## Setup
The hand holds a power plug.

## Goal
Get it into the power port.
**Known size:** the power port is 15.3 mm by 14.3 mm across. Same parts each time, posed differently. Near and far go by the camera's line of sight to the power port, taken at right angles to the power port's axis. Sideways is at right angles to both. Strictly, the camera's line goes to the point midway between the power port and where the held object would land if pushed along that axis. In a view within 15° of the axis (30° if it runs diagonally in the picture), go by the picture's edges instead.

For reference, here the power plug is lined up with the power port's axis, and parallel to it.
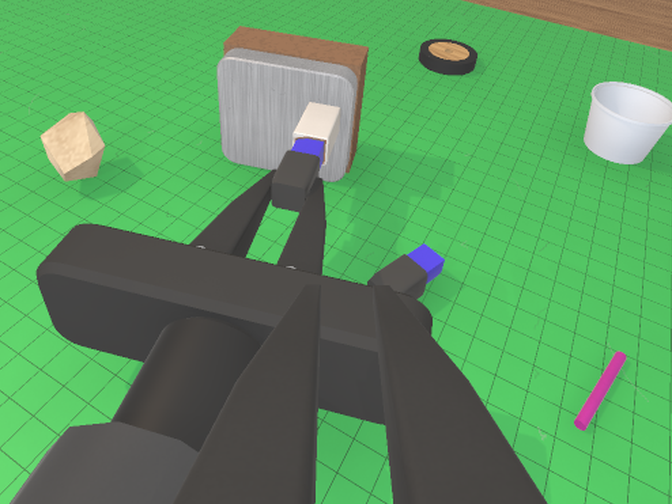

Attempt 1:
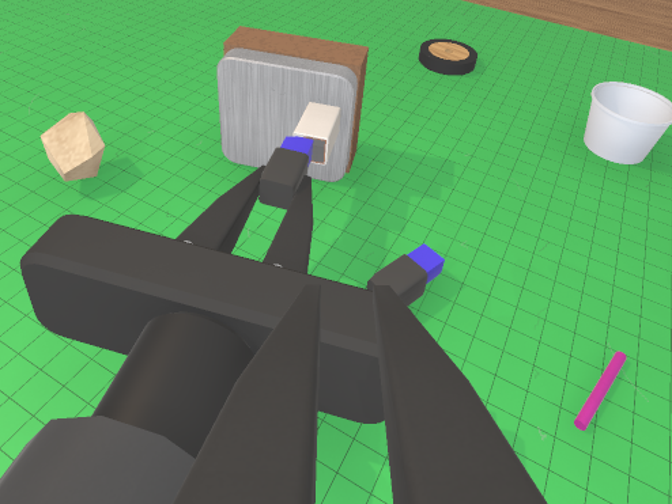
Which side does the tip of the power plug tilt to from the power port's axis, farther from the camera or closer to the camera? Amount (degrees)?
0°
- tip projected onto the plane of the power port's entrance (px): (298, 146)
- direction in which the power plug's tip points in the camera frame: [0.22, -0.54, 0.81]

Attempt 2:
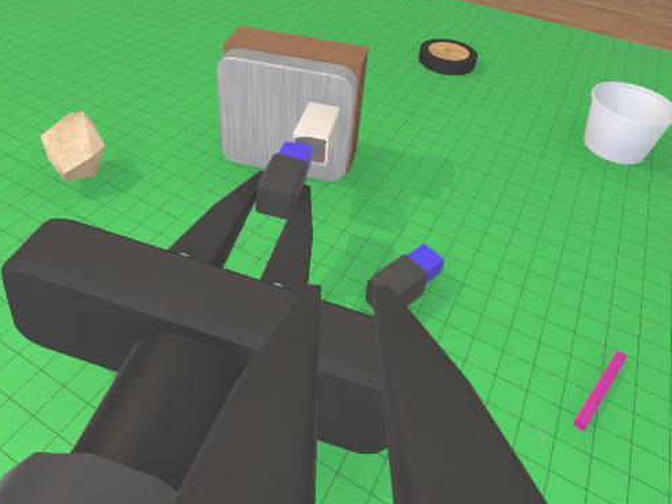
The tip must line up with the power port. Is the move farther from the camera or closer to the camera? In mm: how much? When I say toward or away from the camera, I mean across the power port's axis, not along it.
2.2 mm farther
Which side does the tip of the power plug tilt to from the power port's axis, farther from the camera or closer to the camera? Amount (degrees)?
0°
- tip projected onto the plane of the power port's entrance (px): (302, 142)
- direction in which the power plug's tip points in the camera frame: [0.22, -0.54, 0.81]

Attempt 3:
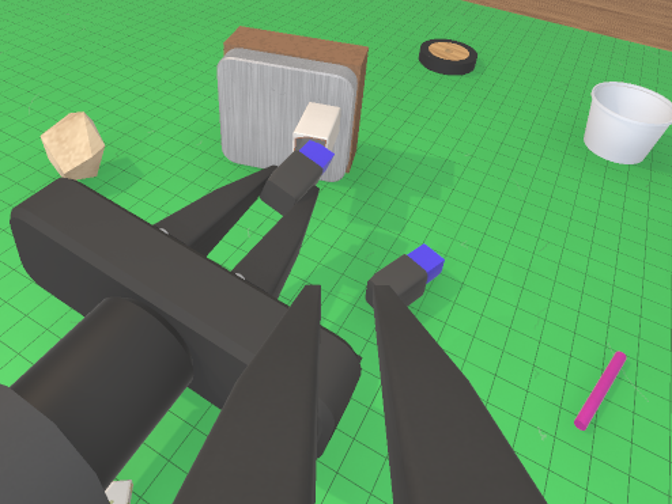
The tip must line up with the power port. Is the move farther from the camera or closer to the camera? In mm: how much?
3.4 mm farther
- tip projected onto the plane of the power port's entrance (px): (321, 148)
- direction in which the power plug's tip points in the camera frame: [0.46, -0.49, 0.74]

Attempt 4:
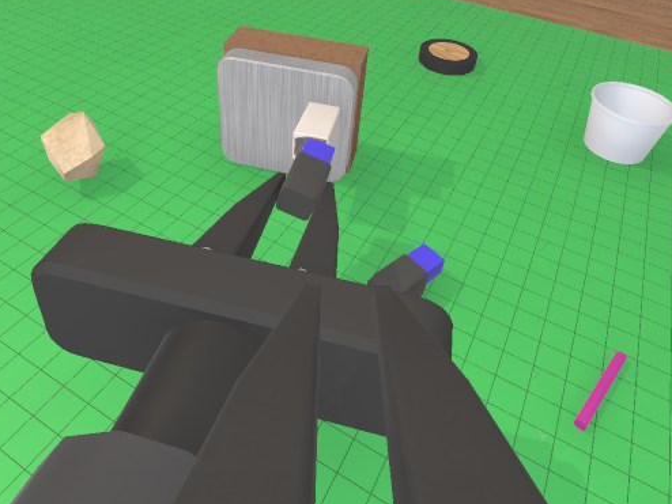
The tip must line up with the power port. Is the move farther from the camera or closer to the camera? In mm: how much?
7.0 mm farther
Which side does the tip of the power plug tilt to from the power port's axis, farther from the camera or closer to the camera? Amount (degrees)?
2° closer
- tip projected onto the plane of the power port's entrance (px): (321, 142)
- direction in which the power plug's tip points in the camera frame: [0.22, -0.58, 0.78]

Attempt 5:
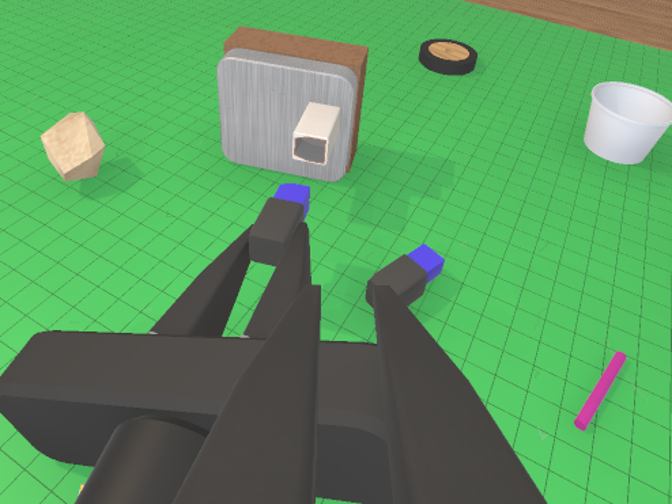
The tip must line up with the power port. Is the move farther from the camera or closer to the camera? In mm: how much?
4.8 mm closer
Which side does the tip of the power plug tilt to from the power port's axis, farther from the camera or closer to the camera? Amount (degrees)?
0°
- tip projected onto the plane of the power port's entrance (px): (311, 157)
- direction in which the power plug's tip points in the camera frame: [0.24, -0.53, 0.81]

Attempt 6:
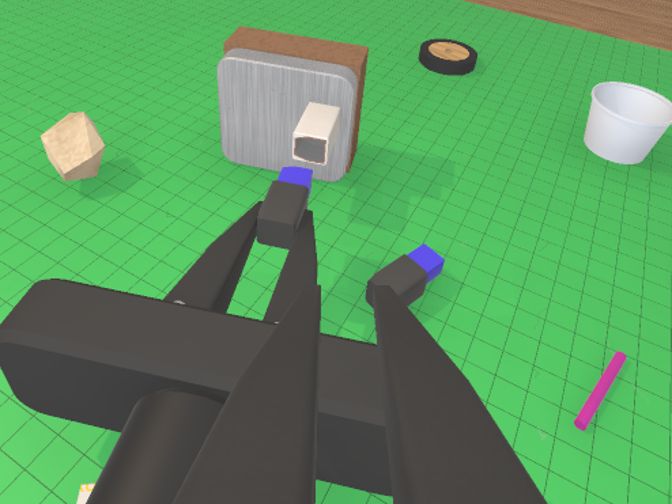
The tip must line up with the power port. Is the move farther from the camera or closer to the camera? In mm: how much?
0.1 mm closer
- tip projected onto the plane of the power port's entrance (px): (309, 149)
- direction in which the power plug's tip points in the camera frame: [0.18, -0.55, 0.82]

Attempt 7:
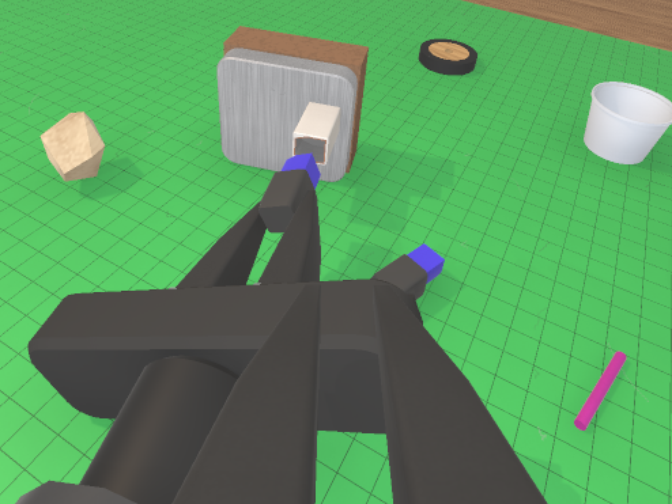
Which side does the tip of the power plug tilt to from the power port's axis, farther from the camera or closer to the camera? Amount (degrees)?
1° closer
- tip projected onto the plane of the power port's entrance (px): (310, 149)
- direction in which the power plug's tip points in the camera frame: [0.22, -0.56, 0.80]
